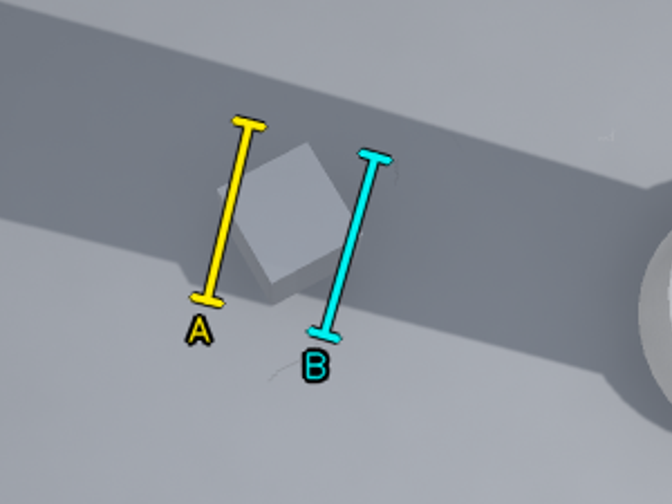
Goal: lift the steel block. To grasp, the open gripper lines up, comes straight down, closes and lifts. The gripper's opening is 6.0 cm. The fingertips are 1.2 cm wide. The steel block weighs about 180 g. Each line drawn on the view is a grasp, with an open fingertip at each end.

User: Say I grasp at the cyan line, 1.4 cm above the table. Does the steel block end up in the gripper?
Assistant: No.
